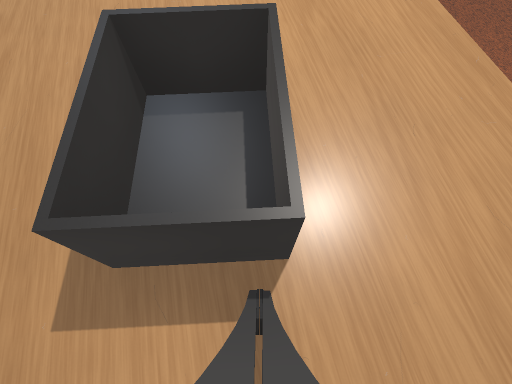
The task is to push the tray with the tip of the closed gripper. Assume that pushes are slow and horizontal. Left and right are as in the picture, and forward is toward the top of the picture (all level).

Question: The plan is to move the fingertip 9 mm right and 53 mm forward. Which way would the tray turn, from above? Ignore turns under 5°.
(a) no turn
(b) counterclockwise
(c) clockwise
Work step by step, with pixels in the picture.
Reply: The push goes from [259, 296] to [276, 187].
In the picture, it goes mostly up.
The center of mass is at [197, 141]. Projected to the push's height, it's at [202, 157].
The push's line passes right of the center of mass.
Pushing up, right of the center of mass, turns it counterclockwise.
Answer: b
